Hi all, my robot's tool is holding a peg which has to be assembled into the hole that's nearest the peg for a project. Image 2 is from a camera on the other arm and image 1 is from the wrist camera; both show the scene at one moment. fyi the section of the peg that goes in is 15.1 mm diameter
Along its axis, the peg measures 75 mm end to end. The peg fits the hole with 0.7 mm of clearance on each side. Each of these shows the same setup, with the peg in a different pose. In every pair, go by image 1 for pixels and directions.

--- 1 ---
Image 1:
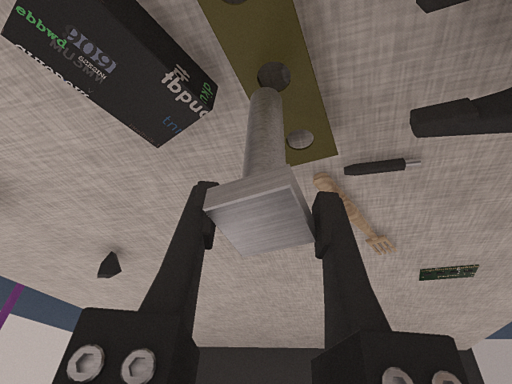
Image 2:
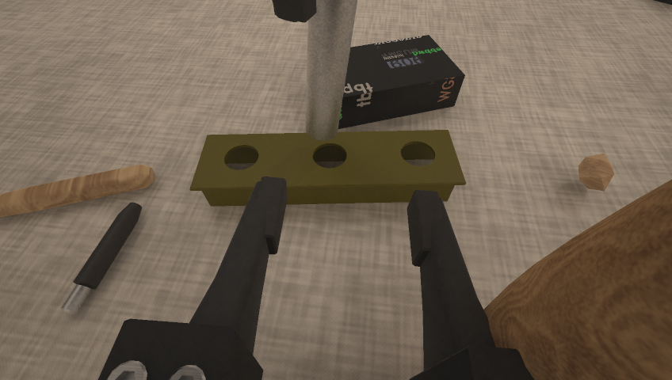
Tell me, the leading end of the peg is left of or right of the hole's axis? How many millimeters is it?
left, 3.2 mm
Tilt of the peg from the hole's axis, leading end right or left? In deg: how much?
left, 1 deg
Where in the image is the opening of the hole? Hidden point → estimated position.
(273, 77)
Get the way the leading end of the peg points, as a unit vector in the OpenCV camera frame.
[0.04, -0.70, 0.71]

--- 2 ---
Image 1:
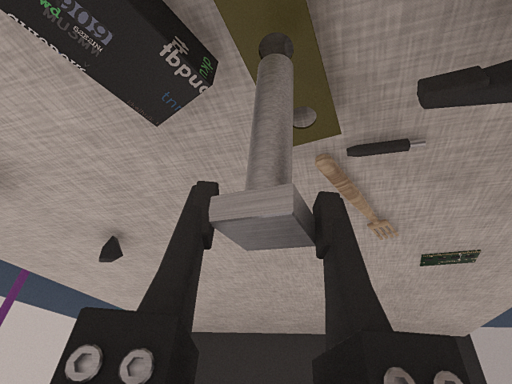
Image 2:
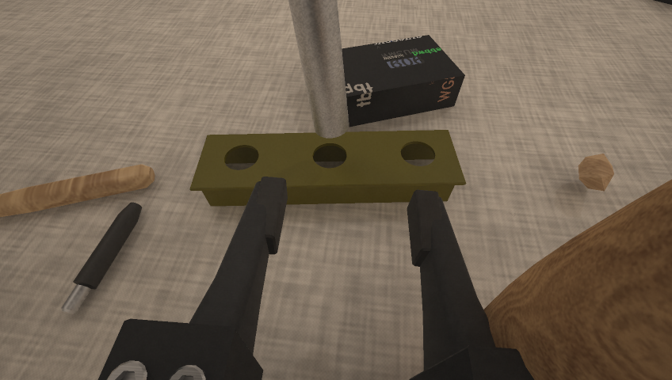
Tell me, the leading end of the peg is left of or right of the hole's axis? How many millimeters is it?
right, 0.2 mm
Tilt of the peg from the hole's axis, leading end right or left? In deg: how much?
right, 1 deg
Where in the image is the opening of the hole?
(275, 50)
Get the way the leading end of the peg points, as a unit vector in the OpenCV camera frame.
[0.07, -0.87, 0.49]

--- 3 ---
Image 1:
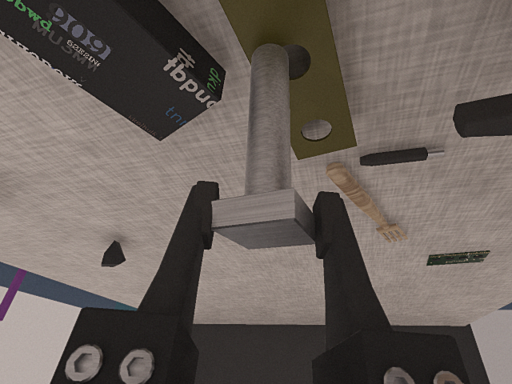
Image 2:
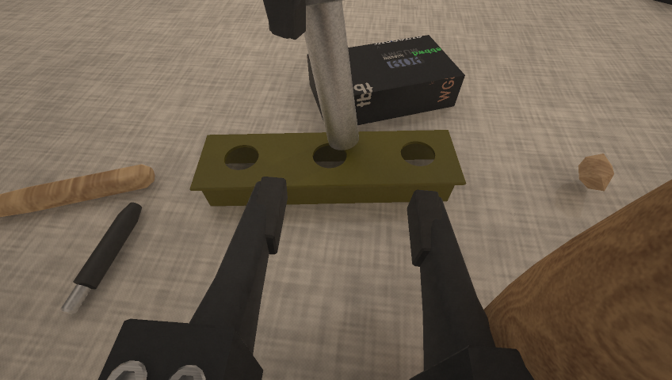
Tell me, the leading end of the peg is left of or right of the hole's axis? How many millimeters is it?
left, 8.9 mm
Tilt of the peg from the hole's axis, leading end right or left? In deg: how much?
0 deg
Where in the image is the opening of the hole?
(291, 63)
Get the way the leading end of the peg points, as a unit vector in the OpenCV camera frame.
[0.03, -0.91, 0.42]
